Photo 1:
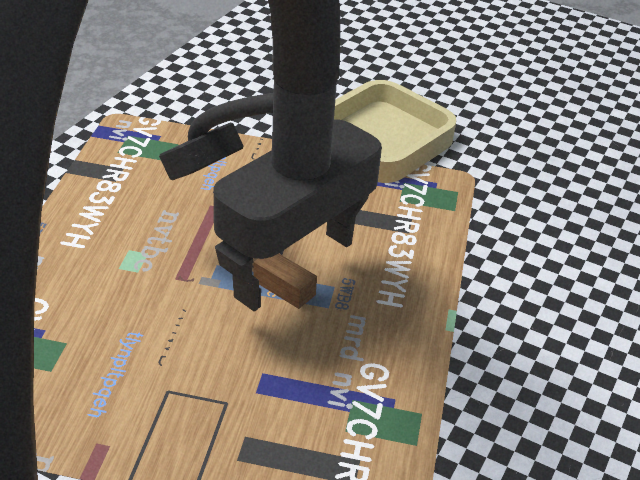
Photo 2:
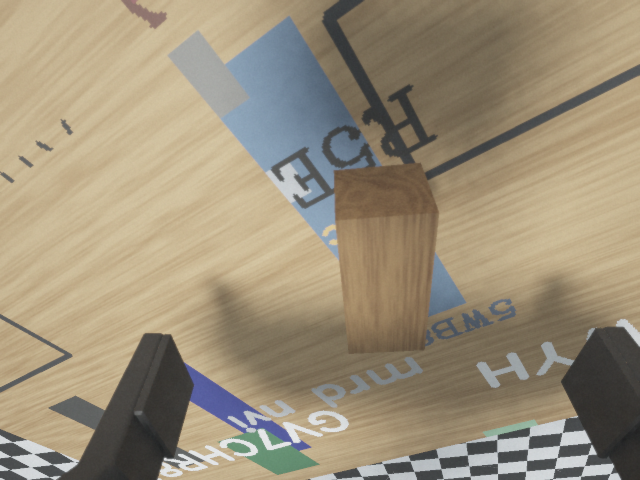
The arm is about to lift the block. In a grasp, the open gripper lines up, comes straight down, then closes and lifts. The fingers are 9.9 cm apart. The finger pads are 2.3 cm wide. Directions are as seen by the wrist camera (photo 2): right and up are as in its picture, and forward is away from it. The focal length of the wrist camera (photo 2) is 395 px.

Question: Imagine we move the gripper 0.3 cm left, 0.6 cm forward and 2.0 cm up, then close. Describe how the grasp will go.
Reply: It's held firmly, and lifts cleanly.

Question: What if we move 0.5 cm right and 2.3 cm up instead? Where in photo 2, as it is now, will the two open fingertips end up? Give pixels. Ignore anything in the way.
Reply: [203, 272] and [595, 264]

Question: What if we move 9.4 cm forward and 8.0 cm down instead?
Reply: [249, 464] and [450, 463]
